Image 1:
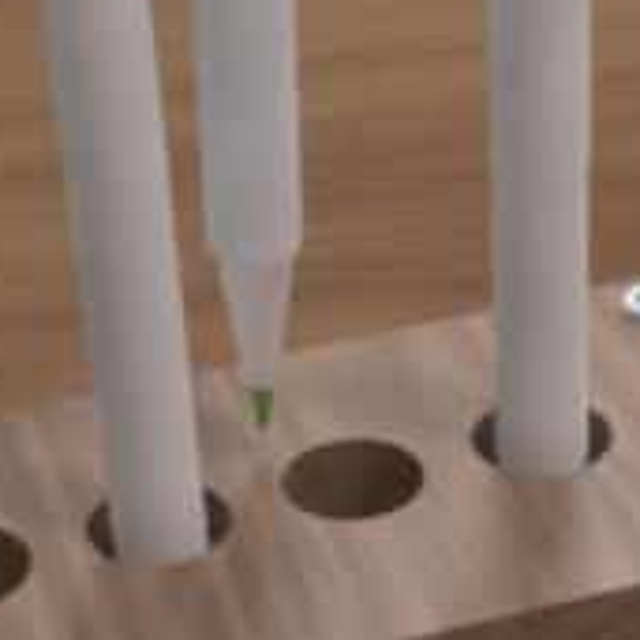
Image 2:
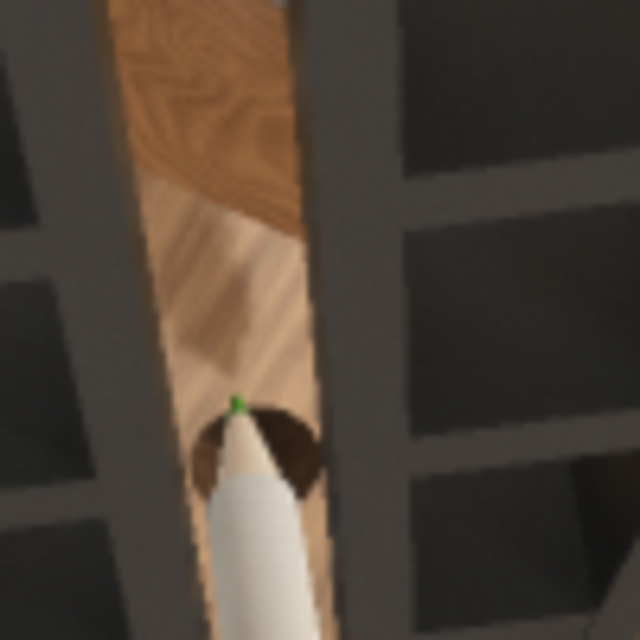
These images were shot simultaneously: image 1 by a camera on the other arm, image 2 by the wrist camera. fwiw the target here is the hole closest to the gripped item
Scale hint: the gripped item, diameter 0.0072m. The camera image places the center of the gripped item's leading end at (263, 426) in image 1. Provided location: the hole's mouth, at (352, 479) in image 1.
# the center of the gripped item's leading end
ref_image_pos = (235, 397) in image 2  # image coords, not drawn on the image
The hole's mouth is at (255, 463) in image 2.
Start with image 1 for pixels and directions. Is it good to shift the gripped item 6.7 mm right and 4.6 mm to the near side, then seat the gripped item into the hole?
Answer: Yes. It's already straight, so go ahead.

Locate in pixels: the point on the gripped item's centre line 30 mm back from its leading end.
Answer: (245, 73)

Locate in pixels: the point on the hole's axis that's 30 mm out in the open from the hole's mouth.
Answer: (330, 125)

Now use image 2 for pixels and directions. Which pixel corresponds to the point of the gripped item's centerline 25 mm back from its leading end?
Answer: (260, 574)

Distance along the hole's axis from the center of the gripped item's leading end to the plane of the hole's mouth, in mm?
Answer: 2.4 mm

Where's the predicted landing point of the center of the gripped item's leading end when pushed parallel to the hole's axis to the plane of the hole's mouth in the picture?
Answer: (233, 382)

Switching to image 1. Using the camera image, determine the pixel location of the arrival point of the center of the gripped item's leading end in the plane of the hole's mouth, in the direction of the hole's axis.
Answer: (266, 452)

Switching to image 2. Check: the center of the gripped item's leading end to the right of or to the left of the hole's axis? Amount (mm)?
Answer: Left, 0.9 mm

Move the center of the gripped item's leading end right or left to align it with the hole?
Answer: Right
